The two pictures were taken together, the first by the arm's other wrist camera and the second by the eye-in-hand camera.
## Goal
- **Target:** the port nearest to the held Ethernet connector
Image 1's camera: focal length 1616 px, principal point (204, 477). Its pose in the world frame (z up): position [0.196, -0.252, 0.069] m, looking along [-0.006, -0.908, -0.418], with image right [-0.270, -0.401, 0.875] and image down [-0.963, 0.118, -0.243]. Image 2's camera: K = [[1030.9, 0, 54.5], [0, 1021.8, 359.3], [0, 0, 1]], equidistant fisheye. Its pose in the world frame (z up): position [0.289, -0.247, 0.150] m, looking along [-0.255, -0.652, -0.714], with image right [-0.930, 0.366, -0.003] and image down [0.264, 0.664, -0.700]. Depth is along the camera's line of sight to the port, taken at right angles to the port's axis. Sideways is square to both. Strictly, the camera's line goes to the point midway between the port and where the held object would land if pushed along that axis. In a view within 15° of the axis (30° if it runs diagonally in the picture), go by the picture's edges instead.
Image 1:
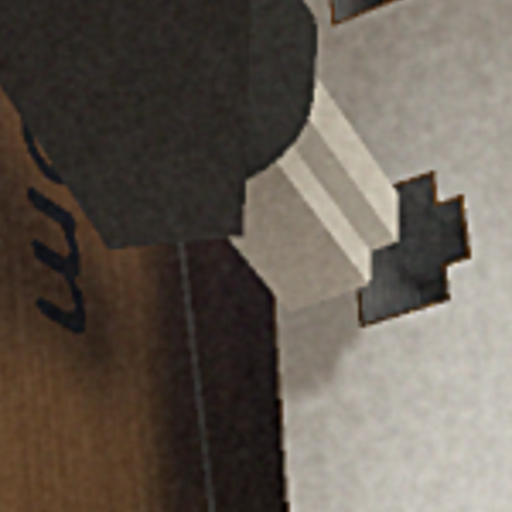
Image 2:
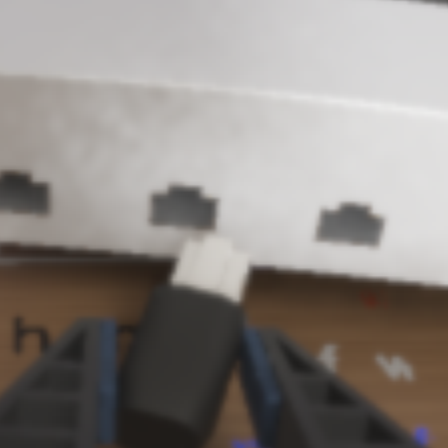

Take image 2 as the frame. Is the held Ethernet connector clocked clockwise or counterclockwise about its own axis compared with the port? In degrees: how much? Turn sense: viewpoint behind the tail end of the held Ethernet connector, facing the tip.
1 degree clockwise
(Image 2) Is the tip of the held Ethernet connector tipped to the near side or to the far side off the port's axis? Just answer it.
near side
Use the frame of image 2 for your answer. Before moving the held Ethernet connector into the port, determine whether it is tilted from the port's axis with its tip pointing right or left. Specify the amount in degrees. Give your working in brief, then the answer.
Tip at (217, 259)
30 mm back along its center line: (175, 378)
If it were straight, that would be at (212, 377)
The difference has a component of 37.3 px left
At about 6.18 px/mm, that's 37.3 / 6.18 = 6.0 mm
Its tail end leans asin(6.0 / 30) = 12° that way, so its tip points right
Answer: 12 degrees right
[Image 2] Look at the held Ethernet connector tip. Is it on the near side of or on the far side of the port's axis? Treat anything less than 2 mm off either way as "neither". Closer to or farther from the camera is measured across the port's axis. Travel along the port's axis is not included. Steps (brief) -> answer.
Image 2: tip at (217, 259), port at (183, 211)
Image 1: tip at (333, 243), port at (397, 248)
Let g be the gap along the axis, d the offset away from image 2's camera, and s the offset to the right in image 2
s ≈ 6.8 mm
In image 2 it looks 8.3 mm out along the axis: 0.6 g + 0.8 d - 0.02 s = 8.3
In image 1 it looks -3.5 mm across the axis (right is positive): -0.92 d - 0.4 s = -3.5
Solving: g = 12.9 mm, d = 0.8 mm
Answer: neither
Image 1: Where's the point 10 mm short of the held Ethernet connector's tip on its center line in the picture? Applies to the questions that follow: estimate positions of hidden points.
(266, 155)
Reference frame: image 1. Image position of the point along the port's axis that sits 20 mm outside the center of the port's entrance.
(292, 117)
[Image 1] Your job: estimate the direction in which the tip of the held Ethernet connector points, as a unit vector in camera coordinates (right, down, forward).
[0.53, 0.53, 0.66]
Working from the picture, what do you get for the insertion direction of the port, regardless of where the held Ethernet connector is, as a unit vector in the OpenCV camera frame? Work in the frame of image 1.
[0.48, 0.37, 0.79]
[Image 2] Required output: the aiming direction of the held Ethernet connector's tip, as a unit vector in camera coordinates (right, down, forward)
[0.33, -0.71, 0.62]
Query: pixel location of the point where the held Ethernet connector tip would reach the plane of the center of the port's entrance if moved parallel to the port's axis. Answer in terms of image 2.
(218, 216)
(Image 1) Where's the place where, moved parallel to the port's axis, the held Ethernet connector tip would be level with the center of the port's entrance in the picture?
(399, 320)
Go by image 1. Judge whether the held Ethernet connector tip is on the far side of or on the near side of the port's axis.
near side
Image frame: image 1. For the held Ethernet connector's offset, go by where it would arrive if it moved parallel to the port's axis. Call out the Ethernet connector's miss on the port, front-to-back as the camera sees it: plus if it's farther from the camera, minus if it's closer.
-5.8 mm
